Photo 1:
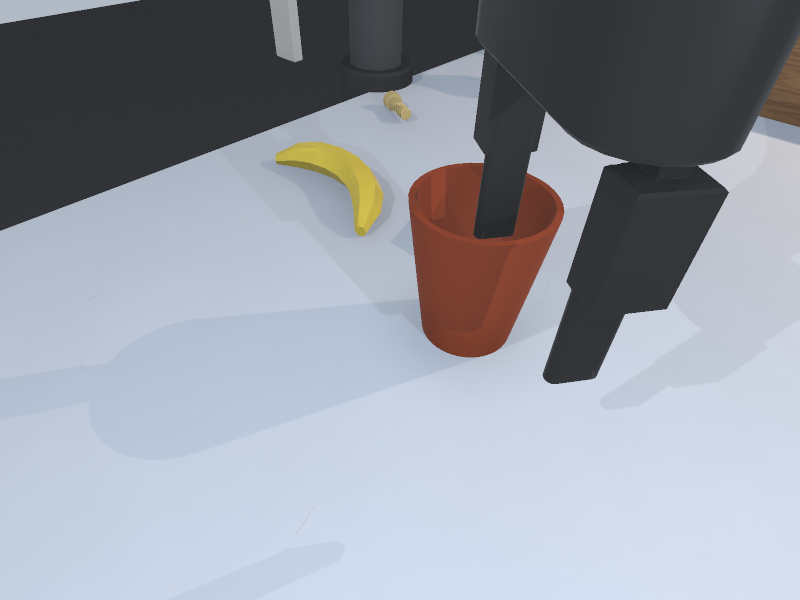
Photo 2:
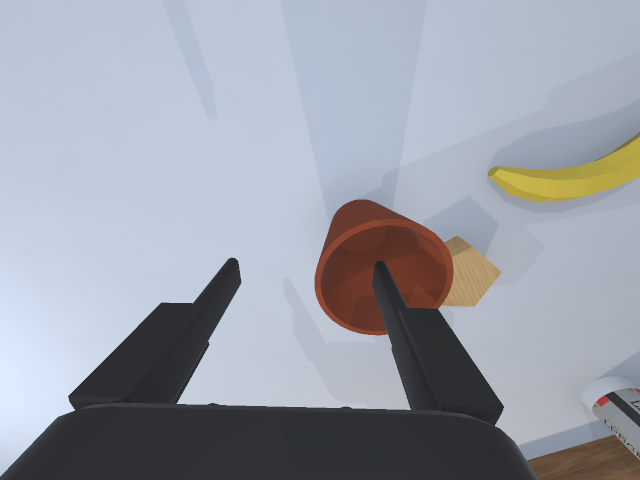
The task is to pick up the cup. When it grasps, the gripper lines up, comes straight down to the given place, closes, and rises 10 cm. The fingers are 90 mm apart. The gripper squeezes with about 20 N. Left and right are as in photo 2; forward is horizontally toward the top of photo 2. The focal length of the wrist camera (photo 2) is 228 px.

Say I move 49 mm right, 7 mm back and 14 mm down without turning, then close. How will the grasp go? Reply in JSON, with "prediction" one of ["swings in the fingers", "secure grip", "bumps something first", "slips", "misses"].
{"prediction": "secure grip"}

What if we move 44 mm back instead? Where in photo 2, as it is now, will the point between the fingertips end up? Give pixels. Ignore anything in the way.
(307, 322)

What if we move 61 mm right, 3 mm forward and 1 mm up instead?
(397, 271)

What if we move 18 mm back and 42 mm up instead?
(301, 342)

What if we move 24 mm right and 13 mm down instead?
(341, 263)
